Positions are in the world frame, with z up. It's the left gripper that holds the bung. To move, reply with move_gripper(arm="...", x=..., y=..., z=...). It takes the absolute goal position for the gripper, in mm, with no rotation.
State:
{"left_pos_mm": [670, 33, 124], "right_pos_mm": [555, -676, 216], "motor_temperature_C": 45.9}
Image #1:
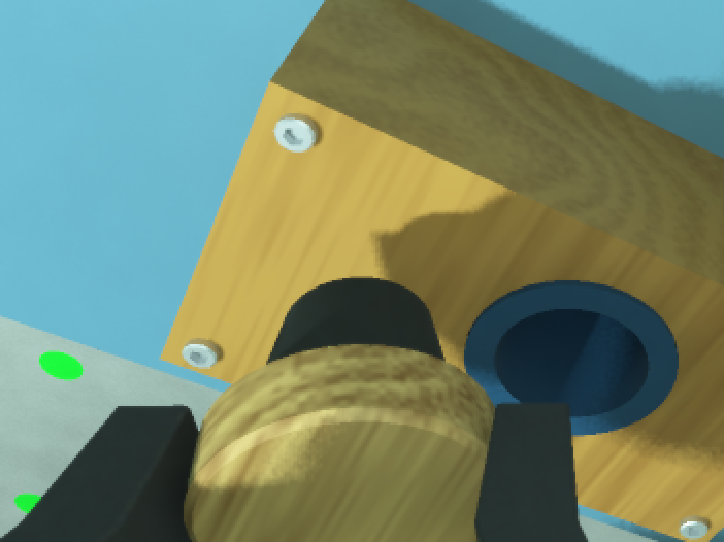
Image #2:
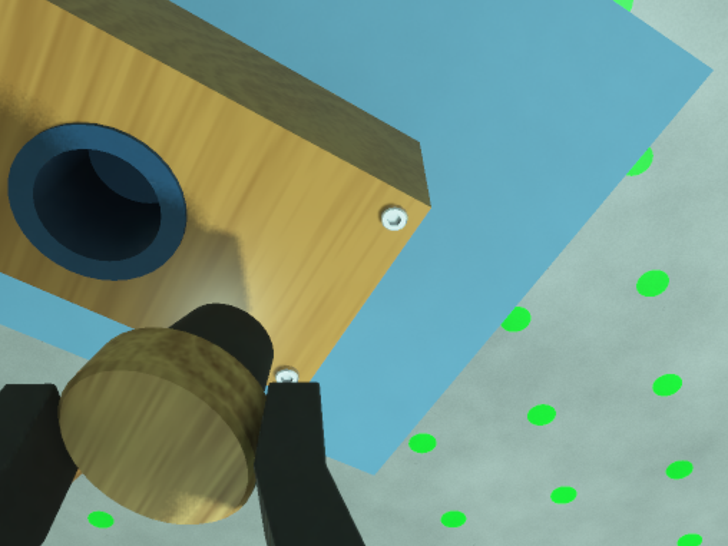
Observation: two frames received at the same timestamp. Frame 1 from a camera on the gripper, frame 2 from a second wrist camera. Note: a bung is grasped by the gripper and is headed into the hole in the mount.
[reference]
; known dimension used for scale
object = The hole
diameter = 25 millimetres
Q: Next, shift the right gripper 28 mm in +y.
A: move_gripper(arm="right", x=555, y=-648, z=216)

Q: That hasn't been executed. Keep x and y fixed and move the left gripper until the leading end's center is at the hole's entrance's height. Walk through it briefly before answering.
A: Now at [670, 33, 124]
Move by [0, 0, -15]
x: 670 + 0 = 670
y: 33 + 0 = 33
z: 124 - 15 = 109
=> move_gripper(arm="left", x=670, y=33, z=109)
